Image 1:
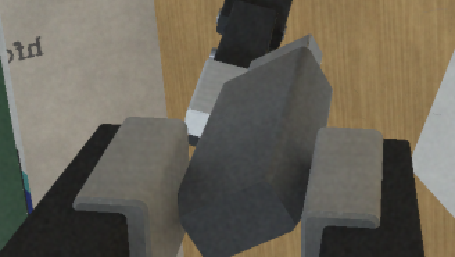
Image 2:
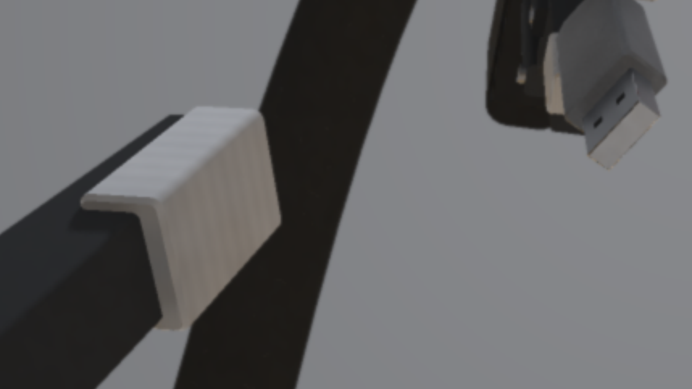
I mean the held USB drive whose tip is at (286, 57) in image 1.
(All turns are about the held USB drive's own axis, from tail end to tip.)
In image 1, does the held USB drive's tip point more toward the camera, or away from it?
away
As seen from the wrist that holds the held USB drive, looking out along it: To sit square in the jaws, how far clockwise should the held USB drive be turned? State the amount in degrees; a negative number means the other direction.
29
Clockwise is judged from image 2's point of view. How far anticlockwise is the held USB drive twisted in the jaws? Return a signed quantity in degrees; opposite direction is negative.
-29
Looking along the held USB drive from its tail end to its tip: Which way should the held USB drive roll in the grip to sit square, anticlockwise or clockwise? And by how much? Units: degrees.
clockwise, 29°
